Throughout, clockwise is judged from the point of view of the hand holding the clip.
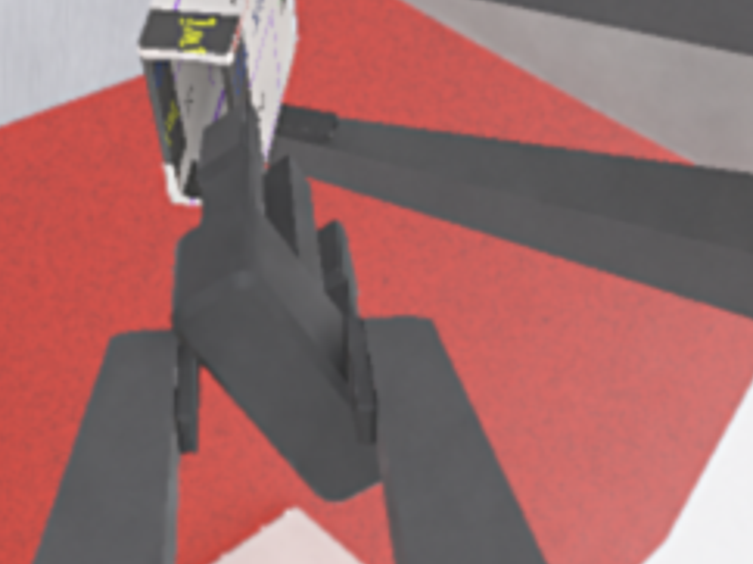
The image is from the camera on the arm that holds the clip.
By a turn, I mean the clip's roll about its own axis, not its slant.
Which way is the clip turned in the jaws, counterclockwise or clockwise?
Counterclockwise

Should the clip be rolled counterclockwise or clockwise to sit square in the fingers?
Clockwise
